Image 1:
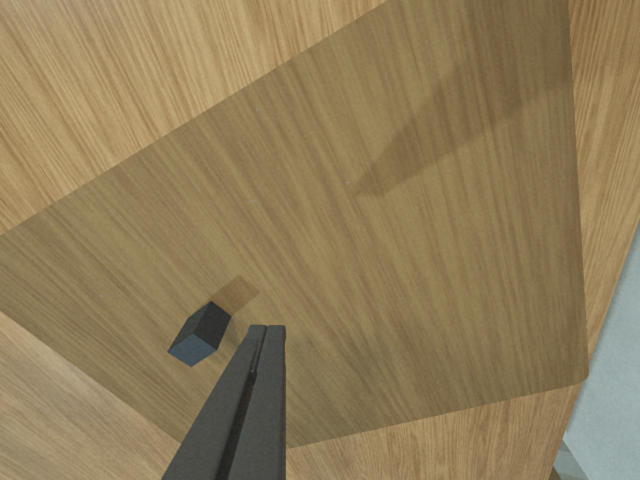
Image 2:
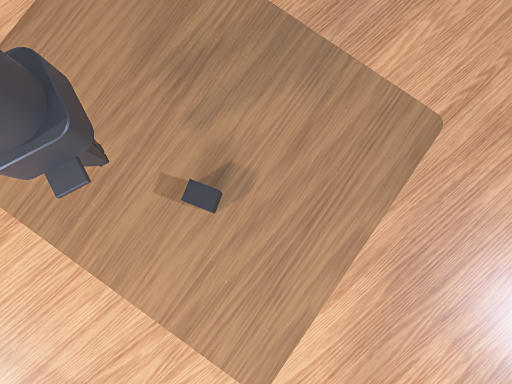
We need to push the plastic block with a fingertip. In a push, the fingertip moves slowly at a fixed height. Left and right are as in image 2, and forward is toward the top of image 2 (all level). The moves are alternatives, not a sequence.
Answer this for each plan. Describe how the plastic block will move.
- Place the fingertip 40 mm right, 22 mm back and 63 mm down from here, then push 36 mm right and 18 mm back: It slides, and turns counterclockwise by about 50° (seen from above).
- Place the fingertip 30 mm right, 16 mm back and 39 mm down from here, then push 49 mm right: It slides, and turns clockwise by about 35° (seen from above).
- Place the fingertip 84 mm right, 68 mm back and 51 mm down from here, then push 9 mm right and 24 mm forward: It slides, and turns counterclockwise by about 35° (seen from above).
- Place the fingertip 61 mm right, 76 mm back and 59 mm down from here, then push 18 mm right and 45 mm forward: It slides, and turns clockwise by about 40° (seen from above).
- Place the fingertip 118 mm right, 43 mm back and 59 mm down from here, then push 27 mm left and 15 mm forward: It slides, and turns counterclockwise by about 50° (seen from above).
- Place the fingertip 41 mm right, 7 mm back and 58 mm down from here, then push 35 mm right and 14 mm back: It slides, and turns clockwise by about 20° (seen from above).
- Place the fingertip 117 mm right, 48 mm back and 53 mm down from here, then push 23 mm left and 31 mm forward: It slides, and turns counterclockwise by about 50° (seen from above).
